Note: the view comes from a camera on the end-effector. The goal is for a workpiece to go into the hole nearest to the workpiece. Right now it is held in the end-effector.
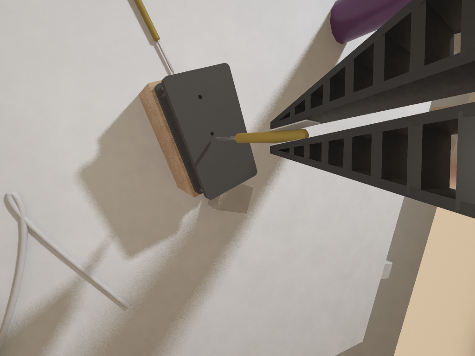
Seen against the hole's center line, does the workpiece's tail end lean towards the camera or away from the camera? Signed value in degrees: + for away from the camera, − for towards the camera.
3.3

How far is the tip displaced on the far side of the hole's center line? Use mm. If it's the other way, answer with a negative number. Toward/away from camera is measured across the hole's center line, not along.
0.3

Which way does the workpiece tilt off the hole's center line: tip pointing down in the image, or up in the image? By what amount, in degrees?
1.0 degrees down

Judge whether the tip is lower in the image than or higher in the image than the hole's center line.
lower

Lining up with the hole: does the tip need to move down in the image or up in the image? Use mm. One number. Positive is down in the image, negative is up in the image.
-4.8

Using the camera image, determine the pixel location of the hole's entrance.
(212, 133)

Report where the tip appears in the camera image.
(213, 139)

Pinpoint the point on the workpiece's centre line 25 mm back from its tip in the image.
(229, 138)

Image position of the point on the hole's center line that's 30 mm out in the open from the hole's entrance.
(229, 132)

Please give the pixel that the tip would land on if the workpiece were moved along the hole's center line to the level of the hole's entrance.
(212, 139)

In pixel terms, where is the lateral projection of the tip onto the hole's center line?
(212, 133)
